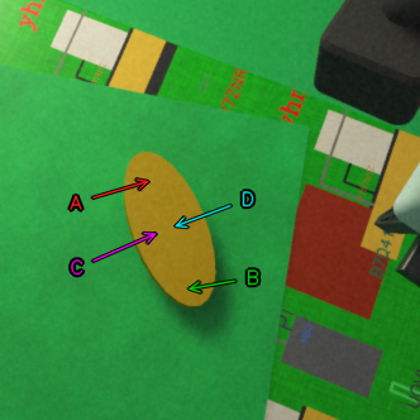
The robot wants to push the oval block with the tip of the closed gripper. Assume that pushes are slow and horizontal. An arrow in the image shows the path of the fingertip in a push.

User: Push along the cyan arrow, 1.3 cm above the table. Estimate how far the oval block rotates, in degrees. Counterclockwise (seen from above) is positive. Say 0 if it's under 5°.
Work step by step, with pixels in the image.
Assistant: The push goes from (230, 205) to (176, 225).
In the image, it goes mostly left.
The center of mass is at (168, 229).
The push's line passes through the center of mass.
Pushing left, through the center of mass, slides it with almost no turn.
Answer: 0
